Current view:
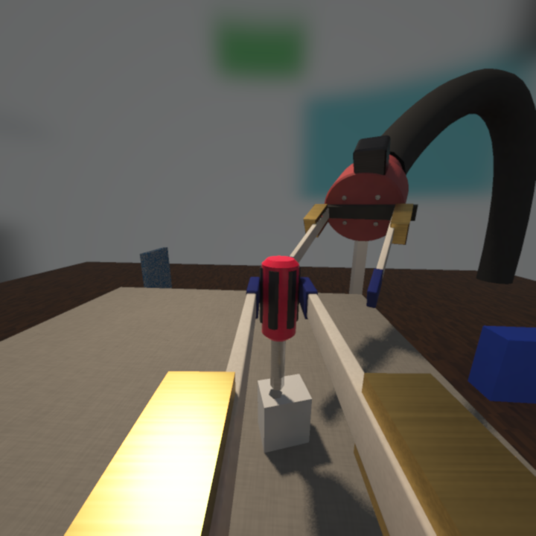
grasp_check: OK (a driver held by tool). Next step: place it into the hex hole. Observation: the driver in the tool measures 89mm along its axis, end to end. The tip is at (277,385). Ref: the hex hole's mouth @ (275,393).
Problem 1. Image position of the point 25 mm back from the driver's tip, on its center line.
(278,354)
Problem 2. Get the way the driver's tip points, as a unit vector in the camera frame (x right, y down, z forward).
[-0.01, 0.97, 0.25]
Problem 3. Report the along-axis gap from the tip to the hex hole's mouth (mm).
8 mm
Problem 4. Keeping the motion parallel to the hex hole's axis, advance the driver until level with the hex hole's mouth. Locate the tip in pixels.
(277,395)
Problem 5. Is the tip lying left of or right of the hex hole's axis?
right
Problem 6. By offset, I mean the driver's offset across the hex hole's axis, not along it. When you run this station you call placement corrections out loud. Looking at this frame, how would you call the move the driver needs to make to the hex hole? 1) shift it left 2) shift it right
1
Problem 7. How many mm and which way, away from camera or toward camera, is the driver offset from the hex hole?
2 mm toward the camera.
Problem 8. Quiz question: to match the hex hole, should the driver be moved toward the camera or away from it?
Away from it
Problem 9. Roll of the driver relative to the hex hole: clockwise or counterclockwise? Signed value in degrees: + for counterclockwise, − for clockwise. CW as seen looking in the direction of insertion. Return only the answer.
-12.9
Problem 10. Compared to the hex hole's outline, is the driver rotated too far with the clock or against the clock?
with
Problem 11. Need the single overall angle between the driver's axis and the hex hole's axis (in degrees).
0.3°
